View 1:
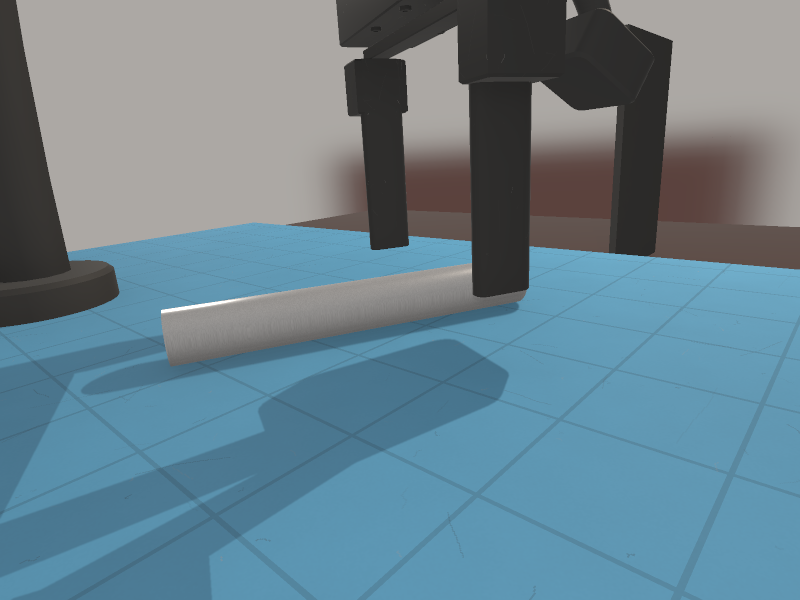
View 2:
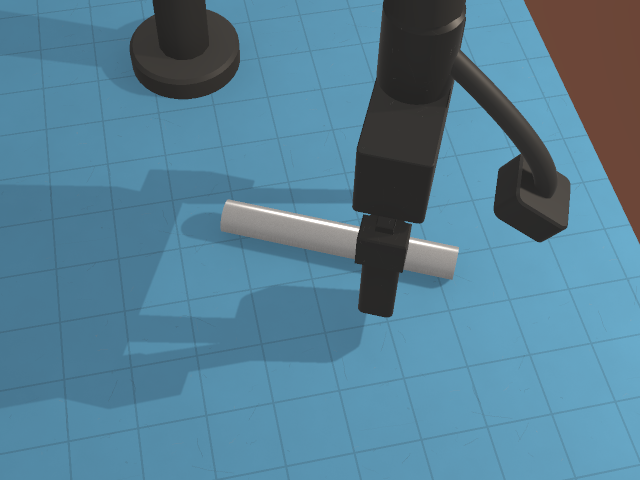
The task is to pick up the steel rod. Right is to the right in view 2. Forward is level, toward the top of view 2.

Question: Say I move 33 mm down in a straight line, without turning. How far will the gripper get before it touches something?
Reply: About 27 mm
